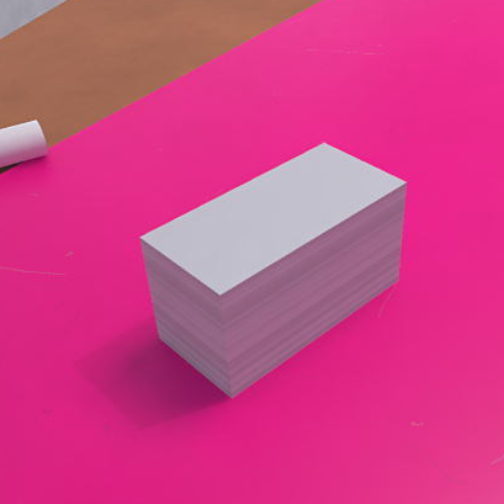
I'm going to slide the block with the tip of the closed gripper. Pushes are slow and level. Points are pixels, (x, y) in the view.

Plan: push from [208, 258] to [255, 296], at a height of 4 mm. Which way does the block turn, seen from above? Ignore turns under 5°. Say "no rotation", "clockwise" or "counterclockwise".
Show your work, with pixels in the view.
In the view, it goes mostly right.
The center of mass is at [281, 260]. Projected to the push's height, it's at [283, 298].
The push's line passes below the center of mass.
Pushing right, below the center of mass, turns it counterclockwise.
Answer: counterclockwise
